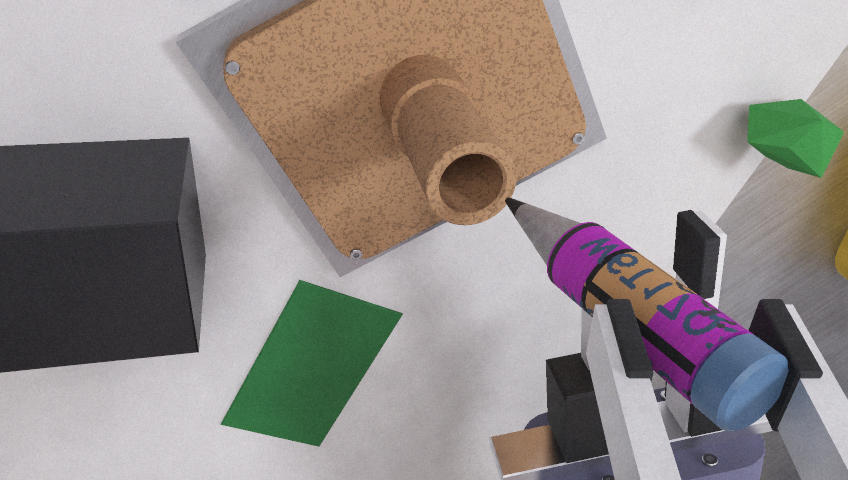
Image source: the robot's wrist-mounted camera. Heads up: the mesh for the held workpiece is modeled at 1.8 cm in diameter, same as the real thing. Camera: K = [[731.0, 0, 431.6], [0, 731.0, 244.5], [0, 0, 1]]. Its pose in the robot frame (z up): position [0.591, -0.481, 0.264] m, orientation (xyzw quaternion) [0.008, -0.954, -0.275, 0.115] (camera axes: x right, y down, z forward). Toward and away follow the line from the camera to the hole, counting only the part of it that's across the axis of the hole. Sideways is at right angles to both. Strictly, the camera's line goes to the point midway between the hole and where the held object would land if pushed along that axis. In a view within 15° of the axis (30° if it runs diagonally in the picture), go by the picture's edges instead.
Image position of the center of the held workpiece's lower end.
(507, 200)
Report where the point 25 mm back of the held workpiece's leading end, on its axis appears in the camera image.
(562, 243)
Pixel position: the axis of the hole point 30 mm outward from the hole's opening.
(503, 241)
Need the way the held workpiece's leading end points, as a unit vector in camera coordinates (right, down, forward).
[-0.47, -0.48, 0.74]
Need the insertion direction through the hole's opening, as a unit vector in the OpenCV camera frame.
[-0.22, -0.53, 0.82]
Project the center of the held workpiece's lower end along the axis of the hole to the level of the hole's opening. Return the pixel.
(497, 184)
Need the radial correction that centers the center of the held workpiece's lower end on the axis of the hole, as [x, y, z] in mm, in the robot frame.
[7.6, 0.0, 0.0]
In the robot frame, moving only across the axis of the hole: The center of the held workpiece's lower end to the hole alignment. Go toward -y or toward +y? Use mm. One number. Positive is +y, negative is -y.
0
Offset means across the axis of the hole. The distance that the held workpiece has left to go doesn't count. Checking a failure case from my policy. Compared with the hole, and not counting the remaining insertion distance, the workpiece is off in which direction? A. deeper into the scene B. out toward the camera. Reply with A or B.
A
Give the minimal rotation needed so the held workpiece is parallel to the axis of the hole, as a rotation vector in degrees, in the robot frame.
[-1, 15, 0]
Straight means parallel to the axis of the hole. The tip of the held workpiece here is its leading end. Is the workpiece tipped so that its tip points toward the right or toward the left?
Its tip points toward the left.
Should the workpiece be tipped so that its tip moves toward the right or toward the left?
Its tip should move toward the right.
